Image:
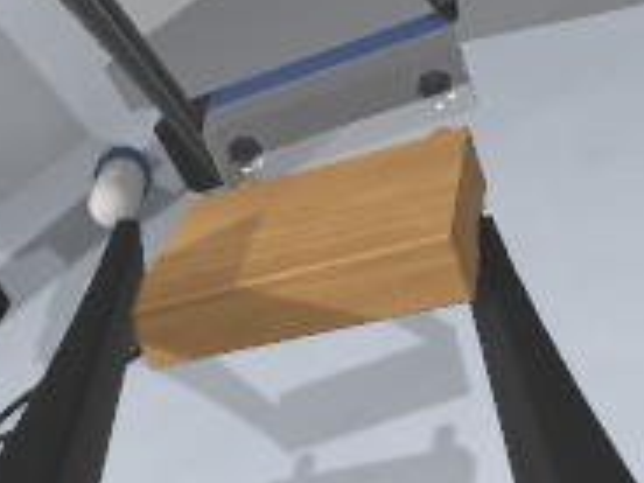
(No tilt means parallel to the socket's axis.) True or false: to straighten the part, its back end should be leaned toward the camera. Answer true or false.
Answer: false

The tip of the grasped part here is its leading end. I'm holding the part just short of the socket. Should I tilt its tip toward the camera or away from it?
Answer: Toward the camera.

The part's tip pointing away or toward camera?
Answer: away

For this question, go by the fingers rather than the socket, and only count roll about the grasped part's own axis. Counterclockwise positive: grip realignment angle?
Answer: -20.7°

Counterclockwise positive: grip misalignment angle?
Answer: +20.7°

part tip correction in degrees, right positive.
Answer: -11.4

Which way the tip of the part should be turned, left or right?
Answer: It should be turned to the left.

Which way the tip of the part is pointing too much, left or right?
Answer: It points too much to the right.

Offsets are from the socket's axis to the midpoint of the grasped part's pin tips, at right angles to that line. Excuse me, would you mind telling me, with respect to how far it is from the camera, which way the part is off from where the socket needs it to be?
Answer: Too far from the camera

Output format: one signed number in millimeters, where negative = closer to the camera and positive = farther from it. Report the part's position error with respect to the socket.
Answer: 6.4
